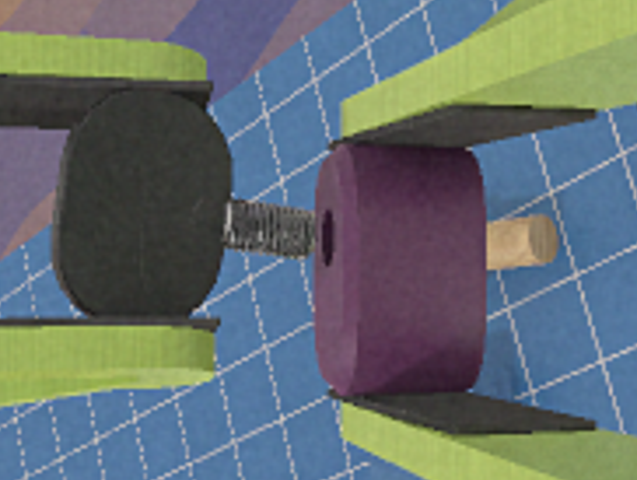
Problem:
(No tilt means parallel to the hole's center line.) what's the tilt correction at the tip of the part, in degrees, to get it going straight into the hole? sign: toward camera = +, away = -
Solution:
+11°

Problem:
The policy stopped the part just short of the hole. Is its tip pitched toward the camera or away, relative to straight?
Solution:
Its tip is pitched away from the camera.

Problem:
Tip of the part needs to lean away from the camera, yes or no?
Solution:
No

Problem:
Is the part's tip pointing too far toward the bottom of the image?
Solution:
Yes

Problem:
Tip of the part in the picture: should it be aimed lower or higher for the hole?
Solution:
higher
